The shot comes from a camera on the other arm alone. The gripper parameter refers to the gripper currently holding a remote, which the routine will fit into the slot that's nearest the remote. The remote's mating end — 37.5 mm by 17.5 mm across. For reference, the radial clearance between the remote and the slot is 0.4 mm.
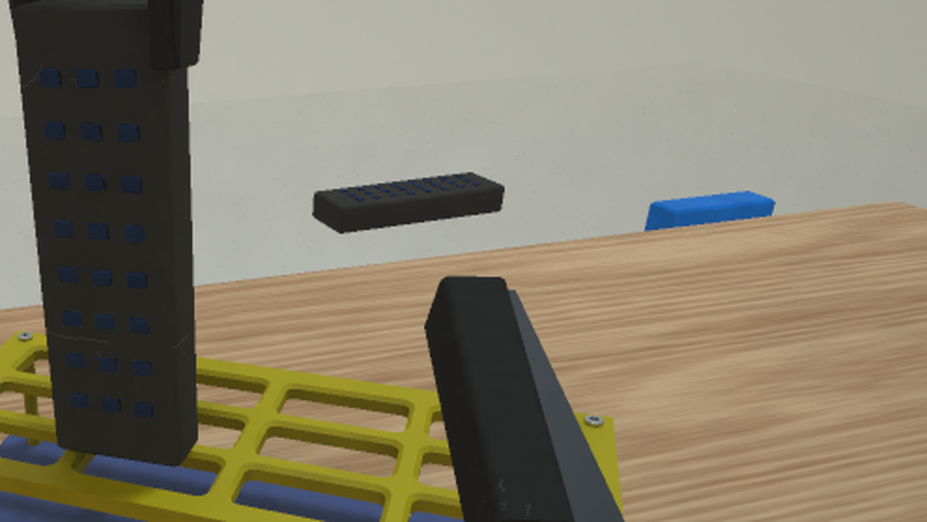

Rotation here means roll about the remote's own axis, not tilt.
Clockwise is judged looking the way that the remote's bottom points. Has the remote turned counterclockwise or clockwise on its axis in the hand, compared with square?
Counterclockwise
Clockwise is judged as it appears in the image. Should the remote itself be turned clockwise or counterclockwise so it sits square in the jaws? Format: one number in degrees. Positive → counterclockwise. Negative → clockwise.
-24
